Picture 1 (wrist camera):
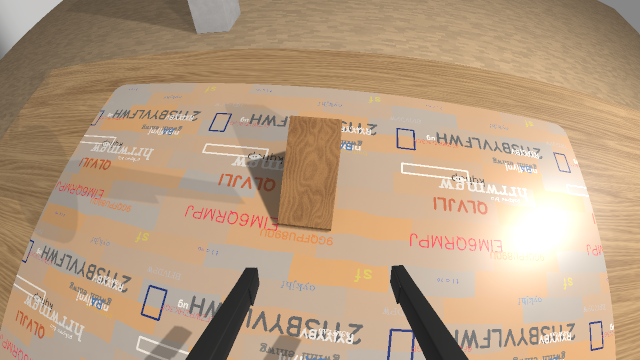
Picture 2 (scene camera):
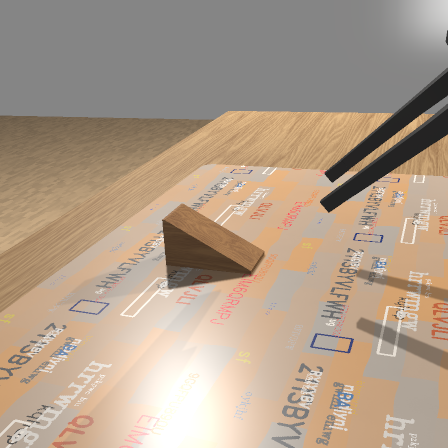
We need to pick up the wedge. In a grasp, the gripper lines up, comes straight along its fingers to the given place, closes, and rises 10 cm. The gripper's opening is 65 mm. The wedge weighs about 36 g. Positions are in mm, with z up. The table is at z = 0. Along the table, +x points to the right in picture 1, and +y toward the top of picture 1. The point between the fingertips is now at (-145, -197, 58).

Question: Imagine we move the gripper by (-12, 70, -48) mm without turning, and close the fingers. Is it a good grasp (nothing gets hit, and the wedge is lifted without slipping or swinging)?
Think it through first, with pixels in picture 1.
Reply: Open fingertips: (263, 201) and (352, 200)
Their height above the table: 10 mm
Way in: clear.
The fingers overlap it by 5 mm from their tips.
Width at the pads: 39 mm
Once gripped, the pads press on it about 5° from head-on.
Weight: about 36 g
Center of mass: (312, 165)
The pads can hold that.
Answer: Yes.
